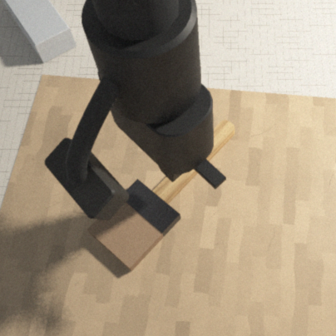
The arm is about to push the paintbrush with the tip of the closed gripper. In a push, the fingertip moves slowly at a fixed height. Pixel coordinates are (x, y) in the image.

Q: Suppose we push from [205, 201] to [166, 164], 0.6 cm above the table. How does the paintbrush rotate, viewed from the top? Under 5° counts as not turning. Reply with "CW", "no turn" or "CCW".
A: CCW
